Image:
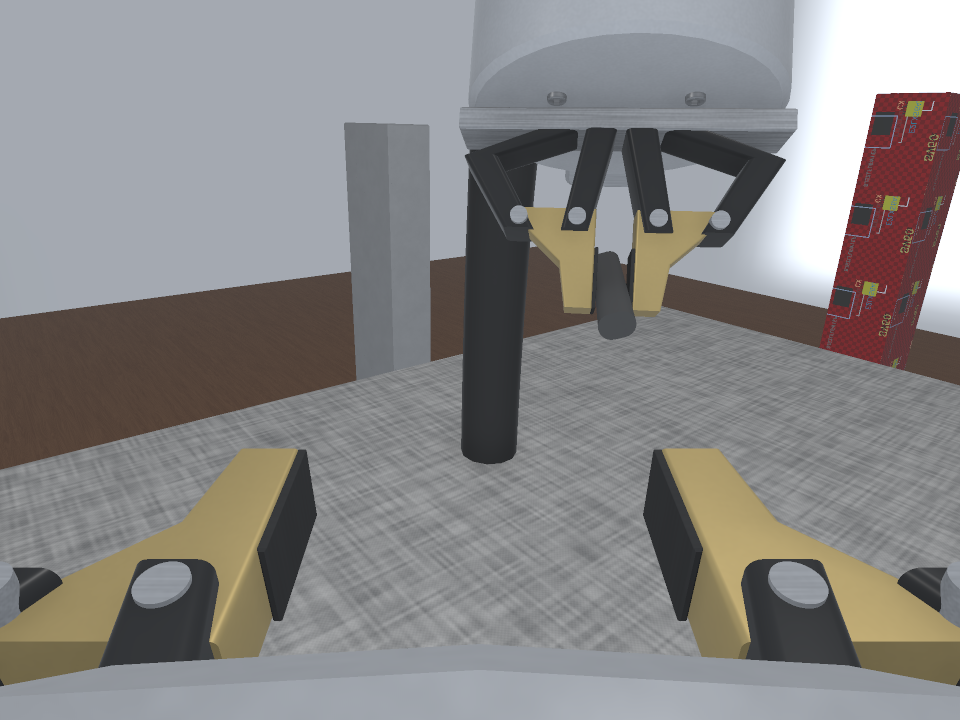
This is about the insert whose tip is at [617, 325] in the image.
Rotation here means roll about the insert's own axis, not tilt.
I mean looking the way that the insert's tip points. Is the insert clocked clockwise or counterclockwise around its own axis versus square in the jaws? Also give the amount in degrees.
18° clockwise

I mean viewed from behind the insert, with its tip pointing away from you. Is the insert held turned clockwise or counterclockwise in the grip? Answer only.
clockwise
